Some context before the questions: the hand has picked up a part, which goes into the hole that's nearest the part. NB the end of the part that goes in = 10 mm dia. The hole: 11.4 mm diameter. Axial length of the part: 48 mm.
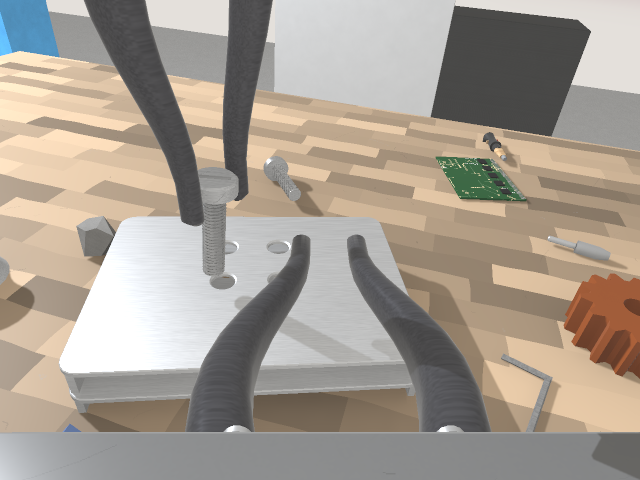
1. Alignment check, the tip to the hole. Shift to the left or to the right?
Right
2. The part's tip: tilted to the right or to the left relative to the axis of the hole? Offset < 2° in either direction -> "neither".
Left
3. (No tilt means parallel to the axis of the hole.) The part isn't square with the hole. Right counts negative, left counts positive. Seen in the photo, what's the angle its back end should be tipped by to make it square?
4°
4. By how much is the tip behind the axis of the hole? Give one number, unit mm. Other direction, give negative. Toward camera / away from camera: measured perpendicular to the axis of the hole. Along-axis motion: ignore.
-4.2
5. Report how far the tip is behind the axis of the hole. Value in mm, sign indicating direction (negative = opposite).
-4.2
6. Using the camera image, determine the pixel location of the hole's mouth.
[223, 280]
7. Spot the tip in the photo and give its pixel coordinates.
[213, 269]
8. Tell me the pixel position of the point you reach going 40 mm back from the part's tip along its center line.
[214, 194]
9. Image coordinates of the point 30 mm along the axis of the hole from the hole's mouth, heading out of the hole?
[219, 228]
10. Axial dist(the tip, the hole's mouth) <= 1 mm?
No
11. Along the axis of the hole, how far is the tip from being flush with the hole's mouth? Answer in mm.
10.3 mm
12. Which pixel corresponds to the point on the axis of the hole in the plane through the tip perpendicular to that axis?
[222, 263]
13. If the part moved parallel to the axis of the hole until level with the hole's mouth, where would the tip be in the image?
[215, 287]
